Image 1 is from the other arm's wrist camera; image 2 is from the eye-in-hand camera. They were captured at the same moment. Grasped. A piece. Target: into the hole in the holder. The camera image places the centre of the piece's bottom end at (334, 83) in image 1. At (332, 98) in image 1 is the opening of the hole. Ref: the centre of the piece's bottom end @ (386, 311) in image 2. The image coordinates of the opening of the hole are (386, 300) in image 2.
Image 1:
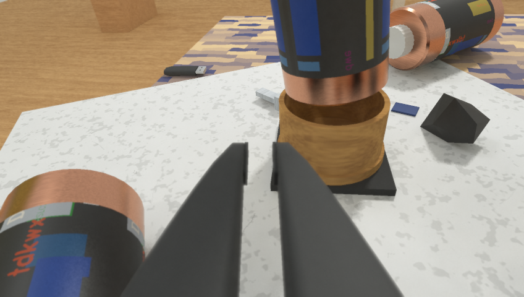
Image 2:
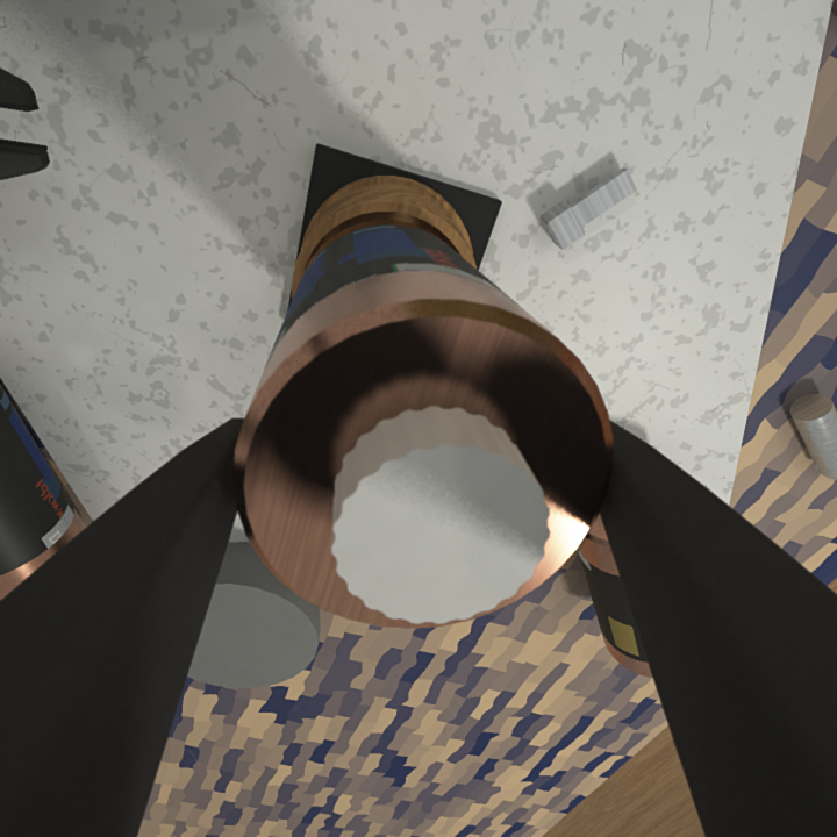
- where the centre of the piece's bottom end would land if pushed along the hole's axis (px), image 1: (333, 98)
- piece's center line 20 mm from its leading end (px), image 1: (332, 52)
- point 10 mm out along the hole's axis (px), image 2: (386, 310)
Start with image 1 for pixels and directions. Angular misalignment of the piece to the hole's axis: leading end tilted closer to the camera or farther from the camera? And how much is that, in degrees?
1.7 degrees closer
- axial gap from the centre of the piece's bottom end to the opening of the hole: 10 mm
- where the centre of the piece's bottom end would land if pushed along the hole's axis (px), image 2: (386, 301)
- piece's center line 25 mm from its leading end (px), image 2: (391, 331)
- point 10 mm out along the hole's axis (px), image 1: (334, 84)
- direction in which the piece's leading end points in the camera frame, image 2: [-0.12, -0.43, 0.90]
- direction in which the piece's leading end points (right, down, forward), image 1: [0.19, 0.82, 0.54]
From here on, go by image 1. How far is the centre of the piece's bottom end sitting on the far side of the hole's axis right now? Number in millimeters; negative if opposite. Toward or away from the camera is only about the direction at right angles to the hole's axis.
0
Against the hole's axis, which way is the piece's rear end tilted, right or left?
left
